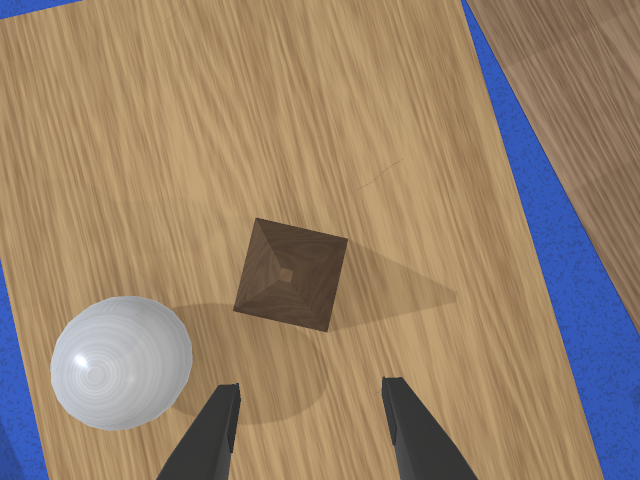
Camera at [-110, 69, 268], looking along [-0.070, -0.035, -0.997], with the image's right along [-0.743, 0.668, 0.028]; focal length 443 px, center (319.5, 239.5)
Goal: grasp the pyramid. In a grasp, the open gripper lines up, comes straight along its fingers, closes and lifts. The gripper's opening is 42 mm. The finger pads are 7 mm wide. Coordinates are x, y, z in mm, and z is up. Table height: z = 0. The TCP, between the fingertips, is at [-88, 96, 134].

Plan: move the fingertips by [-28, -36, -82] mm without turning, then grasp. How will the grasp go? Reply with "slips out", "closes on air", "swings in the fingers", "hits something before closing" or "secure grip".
slips out

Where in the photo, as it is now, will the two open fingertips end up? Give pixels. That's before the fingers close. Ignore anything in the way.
[260, 250] and [346, 247]

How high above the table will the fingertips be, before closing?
52 mm

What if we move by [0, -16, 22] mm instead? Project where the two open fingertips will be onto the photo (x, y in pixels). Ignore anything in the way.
[183, 365] and [352, 358]

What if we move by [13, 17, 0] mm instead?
[243, 466] and [386, 459]
